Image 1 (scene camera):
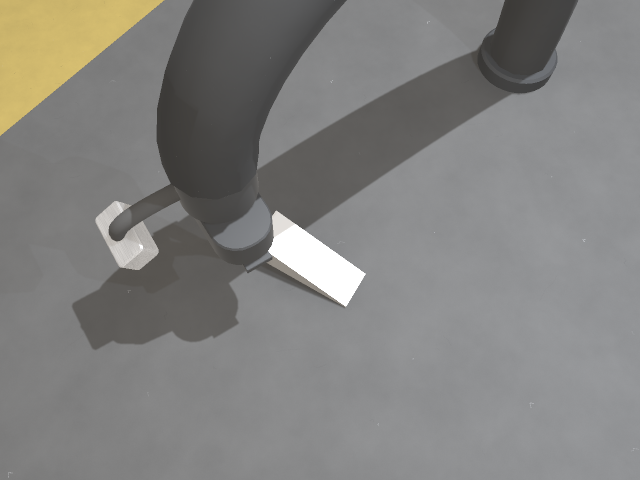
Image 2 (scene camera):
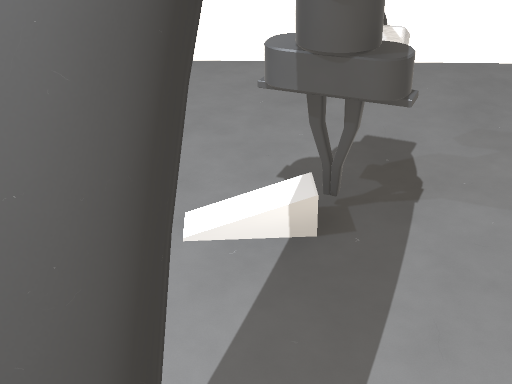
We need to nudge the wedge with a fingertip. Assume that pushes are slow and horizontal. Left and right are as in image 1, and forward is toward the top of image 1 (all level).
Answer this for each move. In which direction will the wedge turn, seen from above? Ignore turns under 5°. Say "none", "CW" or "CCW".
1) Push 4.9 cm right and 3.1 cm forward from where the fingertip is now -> CW
